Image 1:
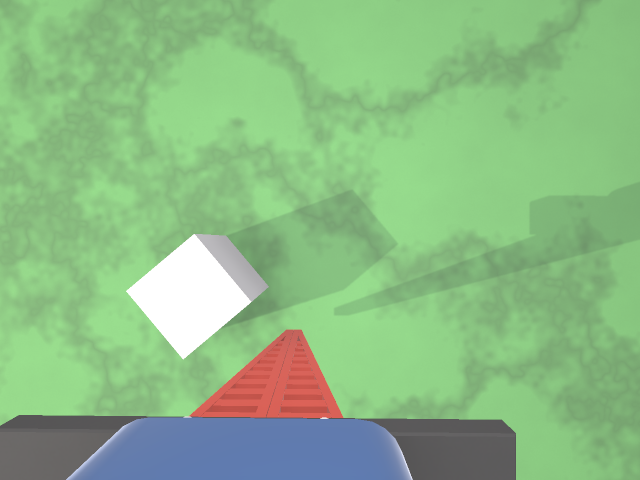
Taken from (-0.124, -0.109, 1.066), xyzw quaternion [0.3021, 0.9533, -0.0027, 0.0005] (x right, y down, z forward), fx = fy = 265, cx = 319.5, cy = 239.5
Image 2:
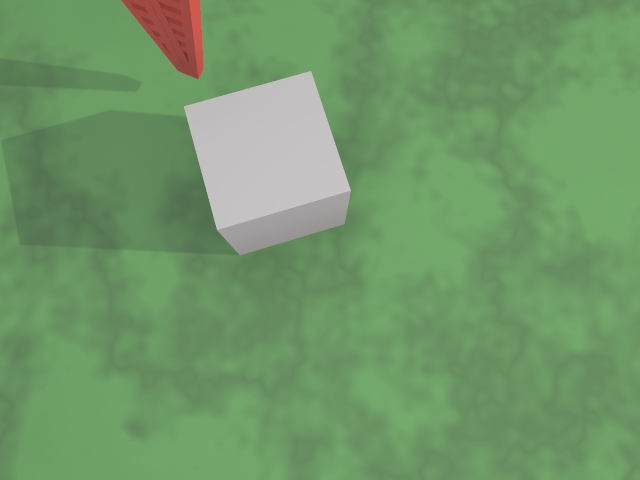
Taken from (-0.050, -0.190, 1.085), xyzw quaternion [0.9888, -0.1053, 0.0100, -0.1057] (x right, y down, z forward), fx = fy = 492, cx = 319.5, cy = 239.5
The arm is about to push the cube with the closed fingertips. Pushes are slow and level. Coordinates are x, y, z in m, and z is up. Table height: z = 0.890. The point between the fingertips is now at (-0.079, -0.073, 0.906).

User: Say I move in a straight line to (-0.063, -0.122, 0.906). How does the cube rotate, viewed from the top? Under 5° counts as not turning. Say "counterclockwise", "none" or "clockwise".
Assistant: counterclockwise

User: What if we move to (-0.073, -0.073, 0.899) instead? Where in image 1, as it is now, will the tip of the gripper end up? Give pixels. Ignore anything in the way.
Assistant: (287, 334)
